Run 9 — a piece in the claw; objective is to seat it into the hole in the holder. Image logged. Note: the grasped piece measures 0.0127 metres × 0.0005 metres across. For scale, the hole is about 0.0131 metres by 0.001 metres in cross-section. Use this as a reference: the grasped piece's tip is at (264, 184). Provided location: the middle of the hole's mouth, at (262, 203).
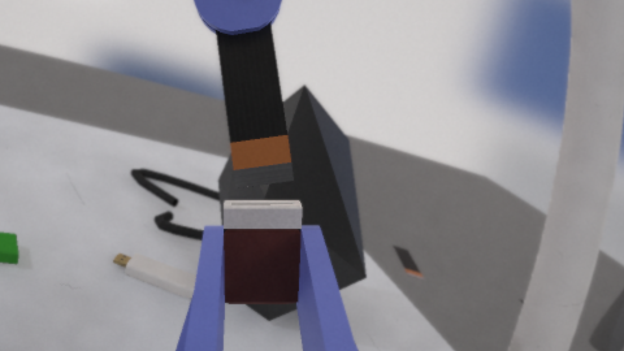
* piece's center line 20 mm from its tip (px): (252, 94)
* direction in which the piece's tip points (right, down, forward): [0.13, 0.99, -0.07]
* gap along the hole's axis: 3.0 mm
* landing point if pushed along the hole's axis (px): (264, 197)
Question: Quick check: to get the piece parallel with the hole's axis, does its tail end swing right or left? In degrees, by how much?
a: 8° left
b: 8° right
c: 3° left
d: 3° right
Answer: b
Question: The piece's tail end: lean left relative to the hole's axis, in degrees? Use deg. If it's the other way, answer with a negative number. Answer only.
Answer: 8
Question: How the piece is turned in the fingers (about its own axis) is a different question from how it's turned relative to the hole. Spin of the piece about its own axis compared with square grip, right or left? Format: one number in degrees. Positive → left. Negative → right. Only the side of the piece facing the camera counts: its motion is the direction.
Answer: 3
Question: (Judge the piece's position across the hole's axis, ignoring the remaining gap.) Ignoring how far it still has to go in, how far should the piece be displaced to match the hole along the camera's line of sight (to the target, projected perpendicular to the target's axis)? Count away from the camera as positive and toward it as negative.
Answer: -3.5 mm
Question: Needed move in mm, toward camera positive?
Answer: 3.5 mm
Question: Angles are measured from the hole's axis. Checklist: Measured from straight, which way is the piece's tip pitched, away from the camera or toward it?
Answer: The tip is pitched 20° toward the camera.
